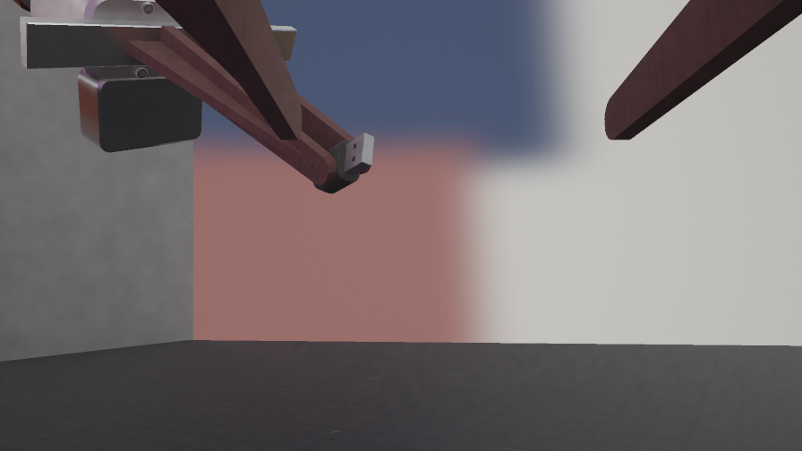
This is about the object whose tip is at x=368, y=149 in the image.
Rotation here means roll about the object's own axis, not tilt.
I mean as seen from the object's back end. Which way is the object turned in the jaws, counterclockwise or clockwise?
Counterclockwise
